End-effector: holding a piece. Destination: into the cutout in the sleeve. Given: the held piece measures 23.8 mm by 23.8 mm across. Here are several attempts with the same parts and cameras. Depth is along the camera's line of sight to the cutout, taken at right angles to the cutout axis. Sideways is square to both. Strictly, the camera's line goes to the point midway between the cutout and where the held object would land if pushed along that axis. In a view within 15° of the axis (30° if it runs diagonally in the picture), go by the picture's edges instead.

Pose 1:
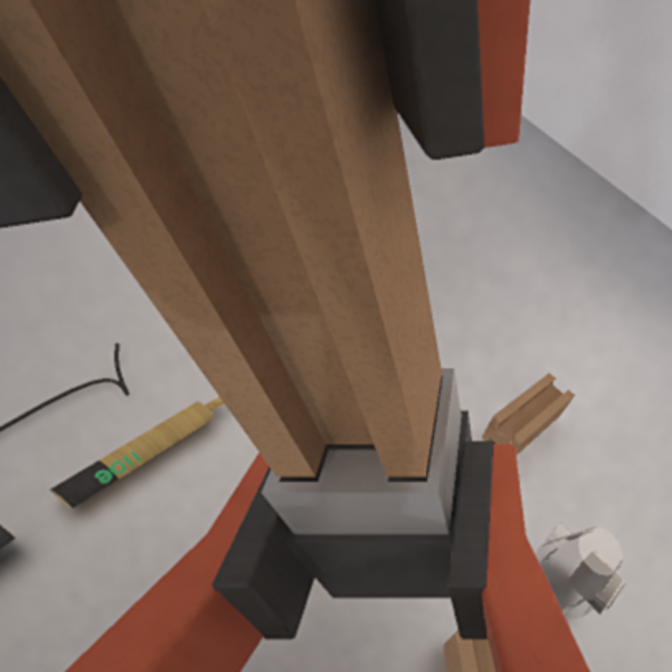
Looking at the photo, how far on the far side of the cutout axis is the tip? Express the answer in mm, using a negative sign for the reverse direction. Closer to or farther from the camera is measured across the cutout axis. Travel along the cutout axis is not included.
0
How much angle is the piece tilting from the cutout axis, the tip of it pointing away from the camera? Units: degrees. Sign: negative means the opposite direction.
-0.1
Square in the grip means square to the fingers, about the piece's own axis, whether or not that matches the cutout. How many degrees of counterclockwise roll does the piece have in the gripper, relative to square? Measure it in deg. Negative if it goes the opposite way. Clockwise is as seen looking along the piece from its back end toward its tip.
-21.8
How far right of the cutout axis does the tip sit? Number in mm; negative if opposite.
0
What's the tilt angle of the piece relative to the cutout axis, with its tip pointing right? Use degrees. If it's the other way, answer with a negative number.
0.0
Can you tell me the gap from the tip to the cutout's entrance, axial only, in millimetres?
0 mm

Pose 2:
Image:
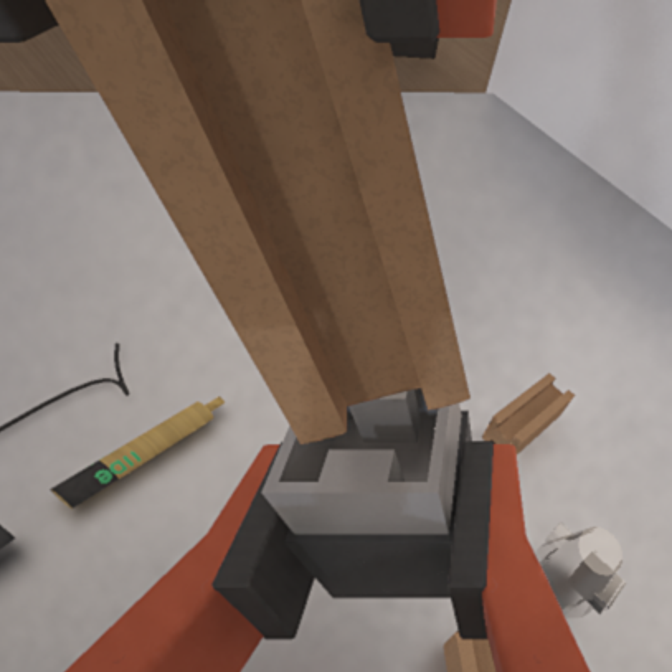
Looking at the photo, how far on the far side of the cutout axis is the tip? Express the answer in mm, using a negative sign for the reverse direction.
-2
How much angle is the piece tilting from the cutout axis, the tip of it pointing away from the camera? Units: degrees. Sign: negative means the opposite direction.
-10.8
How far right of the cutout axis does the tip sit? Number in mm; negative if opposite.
5
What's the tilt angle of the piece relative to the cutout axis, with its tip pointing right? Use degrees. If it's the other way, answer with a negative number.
2.1
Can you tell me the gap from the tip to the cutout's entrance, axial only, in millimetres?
11 mm

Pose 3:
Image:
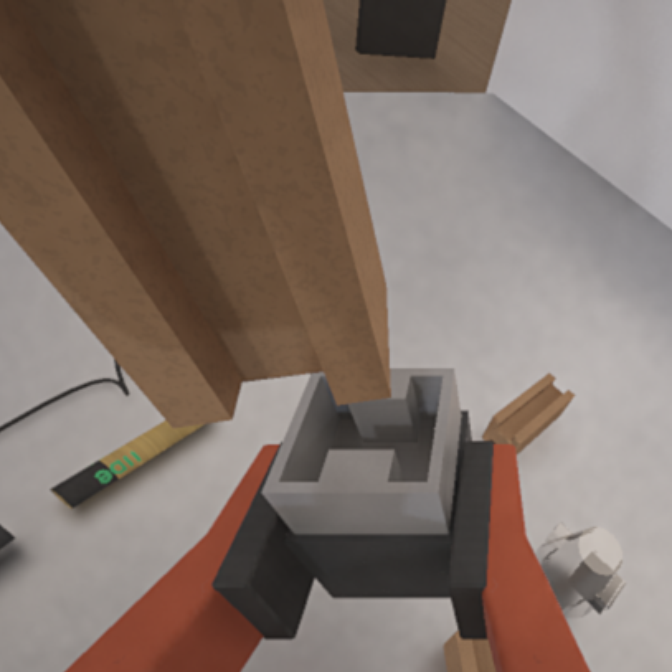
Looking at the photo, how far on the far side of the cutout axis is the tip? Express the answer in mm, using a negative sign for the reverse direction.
-4
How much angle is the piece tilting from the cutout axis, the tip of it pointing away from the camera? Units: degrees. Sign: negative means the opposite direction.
-0.5
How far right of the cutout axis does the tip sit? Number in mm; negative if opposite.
-5
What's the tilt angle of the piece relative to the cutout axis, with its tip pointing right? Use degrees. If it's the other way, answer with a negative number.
-1.3
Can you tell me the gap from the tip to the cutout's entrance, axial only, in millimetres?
23 mm

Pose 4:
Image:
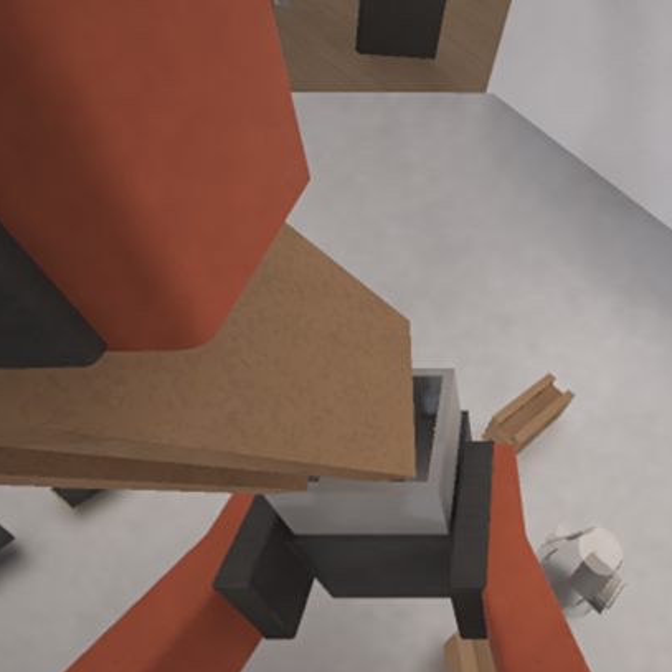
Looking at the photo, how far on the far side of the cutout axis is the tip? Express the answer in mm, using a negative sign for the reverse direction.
-4
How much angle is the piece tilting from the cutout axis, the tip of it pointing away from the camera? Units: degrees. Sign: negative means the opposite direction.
18.4
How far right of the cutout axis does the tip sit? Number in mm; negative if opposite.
-2
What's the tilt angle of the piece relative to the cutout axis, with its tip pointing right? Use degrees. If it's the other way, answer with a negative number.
26.2
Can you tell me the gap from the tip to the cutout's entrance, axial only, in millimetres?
10 mm

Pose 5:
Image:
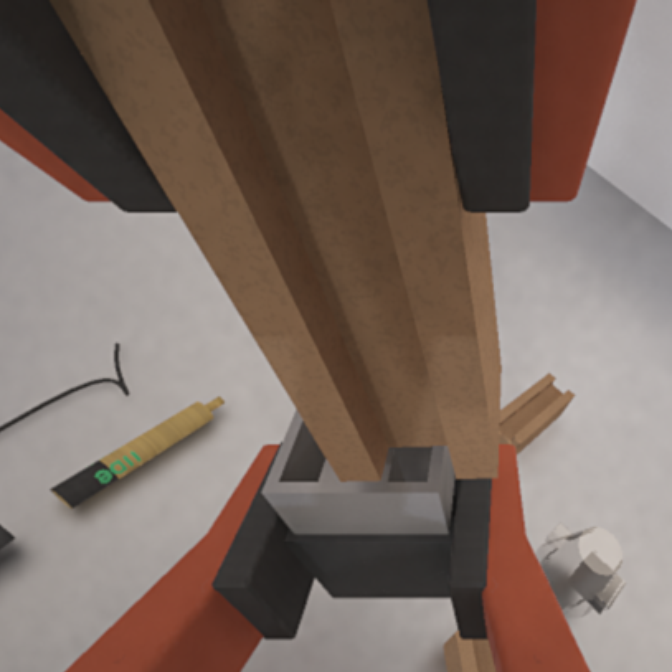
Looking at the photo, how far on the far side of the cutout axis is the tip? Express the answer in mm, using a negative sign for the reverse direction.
-7
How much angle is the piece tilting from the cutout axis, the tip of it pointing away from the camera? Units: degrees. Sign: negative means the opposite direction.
-1.8
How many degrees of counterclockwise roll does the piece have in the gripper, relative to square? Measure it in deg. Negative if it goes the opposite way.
0.0
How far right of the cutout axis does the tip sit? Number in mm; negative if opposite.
10
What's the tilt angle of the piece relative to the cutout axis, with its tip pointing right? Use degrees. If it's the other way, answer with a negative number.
2.2
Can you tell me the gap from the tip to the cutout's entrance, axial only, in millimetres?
3 mm

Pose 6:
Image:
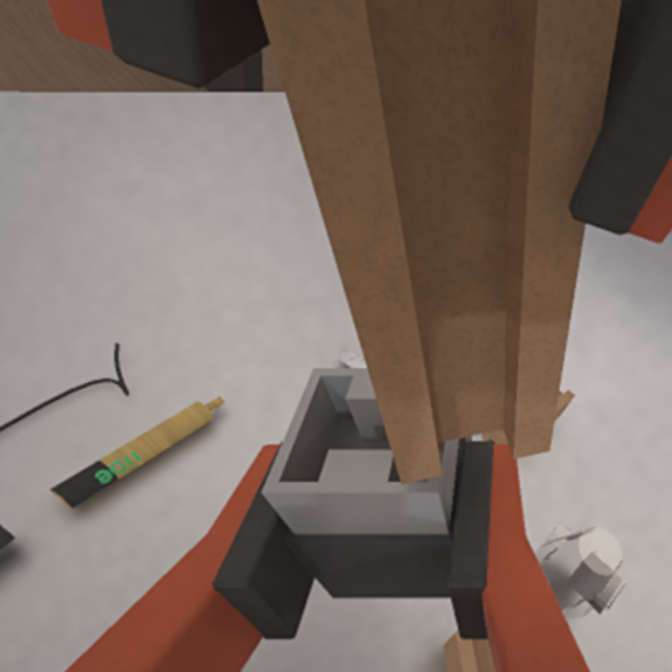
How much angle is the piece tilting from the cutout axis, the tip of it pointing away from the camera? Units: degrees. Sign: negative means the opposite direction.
1.7
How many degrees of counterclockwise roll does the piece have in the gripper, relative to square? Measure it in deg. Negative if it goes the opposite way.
16.6
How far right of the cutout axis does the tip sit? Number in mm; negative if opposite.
16
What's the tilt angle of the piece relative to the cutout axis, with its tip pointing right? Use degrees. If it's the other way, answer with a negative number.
-1.7
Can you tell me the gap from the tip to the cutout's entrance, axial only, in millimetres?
2 mm

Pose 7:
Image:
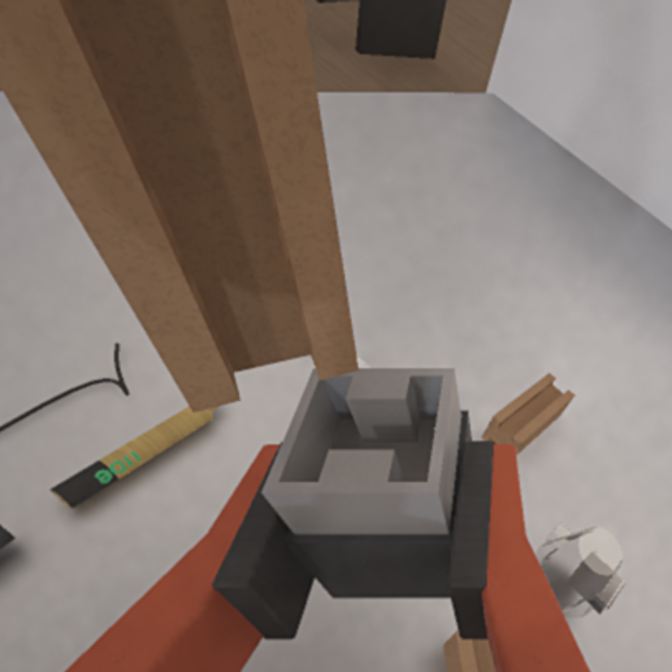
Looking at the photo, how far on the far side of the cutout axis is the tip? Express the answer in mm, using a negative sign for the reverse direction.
15
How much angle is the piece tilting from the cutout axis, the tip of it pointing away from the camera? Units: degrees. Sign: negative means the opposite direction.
5.2
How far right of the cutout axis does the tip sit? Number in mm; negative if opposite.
-10
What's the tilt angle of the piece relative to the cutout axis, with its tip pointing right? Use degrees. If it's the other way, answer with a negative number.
-7.0
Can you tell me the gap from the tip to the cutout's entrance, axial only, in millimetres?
12 mm

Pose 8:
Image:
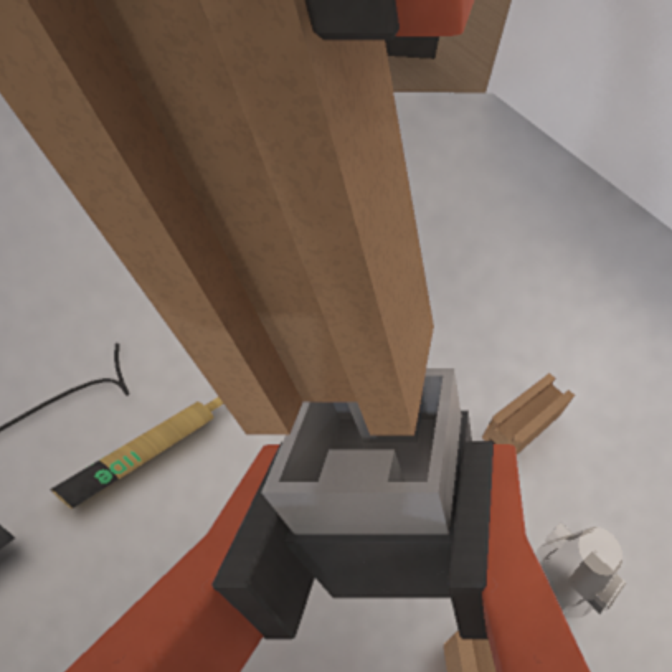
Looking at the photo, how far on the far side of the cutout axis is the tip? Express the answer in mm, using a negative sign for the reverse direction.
0
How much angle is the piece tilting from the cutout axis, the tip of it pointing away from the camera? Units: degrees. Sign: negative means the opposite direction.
0.0
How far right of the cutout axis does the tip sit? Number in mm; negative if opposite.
0
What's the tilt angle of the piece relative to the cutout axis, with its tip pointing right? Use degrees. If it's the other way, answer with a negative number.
0.0
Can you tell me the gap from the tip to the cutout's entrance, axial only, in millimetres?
11 mm
